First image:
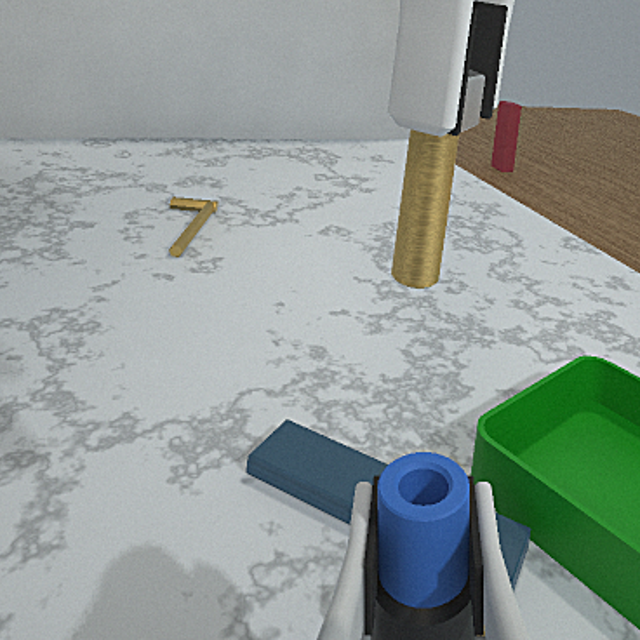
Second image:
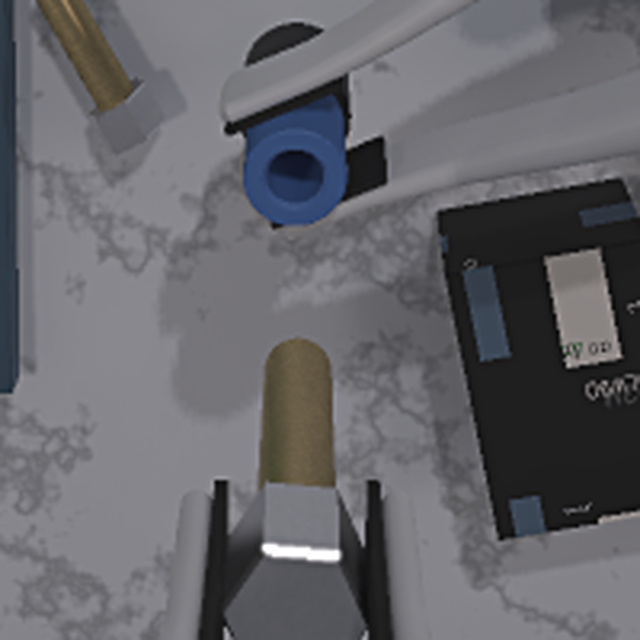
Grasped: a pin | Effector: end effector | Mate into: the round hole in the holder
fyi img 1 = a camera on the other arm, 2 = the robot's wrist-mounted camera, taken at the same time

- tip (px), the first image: [414, 277]
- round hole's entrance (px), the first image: [423, 482]
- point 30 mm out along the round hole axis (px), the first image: [423, 336]
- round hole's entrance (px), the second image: [294, 179]
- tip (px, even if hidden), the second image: [297, 370]
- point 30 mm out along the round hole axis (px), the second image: [293, 300]
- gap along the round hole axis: 42 mm
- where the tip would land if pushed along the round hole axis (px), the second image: [298, 187]
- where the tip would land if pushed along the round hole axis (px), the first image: [414, 482]

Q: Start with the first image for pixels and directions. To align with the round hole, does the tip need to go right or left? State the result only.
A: right

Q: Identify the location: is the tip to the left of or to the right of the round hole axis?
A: left

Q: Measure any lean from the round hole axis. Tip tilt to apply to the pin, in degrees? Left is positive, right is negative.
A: -8°

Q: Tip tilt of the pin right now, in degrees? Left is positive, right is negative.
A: +8°

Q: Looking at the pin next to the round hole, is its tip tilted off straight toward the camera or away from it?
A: Its tip is tilted off away from the camera.

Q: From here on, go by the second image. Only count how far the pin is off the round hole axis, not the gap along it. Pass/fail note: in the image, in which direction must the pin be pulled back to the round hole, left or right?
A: Left

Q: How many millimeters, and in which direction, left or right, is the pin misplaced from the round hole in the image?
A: 1 mm, right
